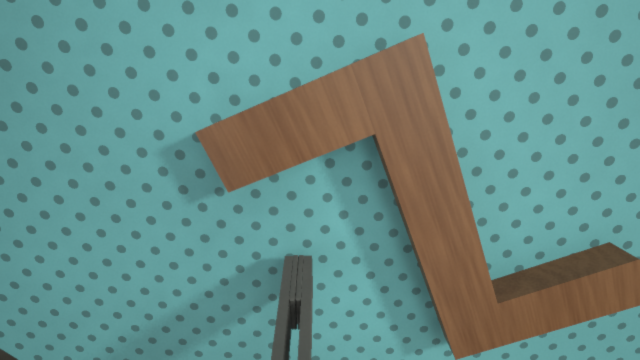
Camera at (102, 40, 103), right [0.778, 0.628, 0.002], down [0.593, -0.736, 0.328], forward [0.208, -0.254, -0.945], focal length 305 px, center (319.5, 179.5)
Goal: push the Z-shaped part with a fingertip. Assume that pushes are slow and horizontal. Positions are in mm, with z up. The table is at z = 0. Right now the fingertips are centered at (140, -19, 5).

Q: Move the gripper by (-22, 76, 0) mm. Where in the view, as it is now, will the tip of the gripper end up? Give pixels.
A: (396, 63)

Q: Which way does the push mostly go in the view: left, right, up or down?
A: up

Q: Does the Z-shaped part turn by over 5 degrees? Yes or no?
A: Yes
